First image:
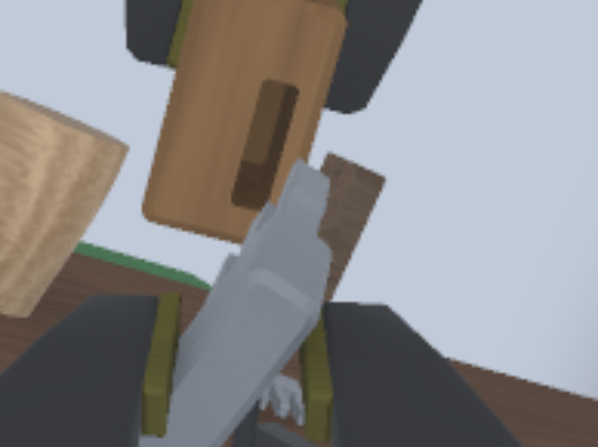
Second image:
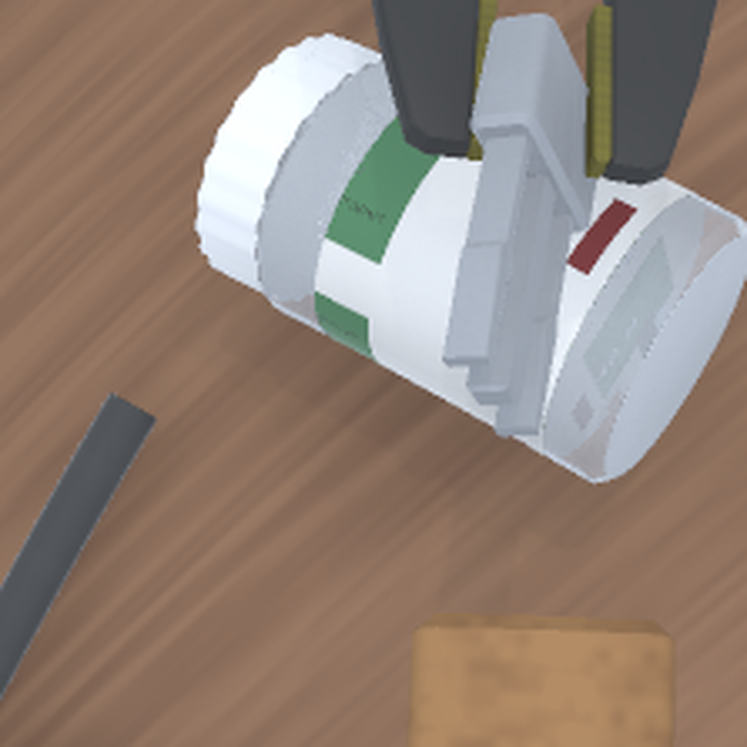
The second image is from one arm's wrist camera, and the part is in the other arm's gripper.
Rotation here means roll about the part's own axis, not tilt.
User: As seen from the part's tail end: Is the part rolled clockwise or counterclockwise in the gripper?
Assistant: clockwise
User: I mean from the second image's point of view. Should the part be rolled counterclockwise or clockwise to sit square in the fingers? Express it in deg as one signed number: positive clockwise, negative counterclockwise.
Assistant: +32
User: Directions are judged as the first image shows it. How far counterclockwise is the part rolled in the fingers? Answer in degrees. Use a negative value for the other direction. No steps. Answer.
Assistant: -32
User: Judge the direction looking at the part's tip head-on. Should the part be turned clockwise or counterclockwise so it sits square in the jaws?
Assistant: clockwise
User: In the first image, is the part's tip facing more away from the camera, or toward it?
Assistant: away
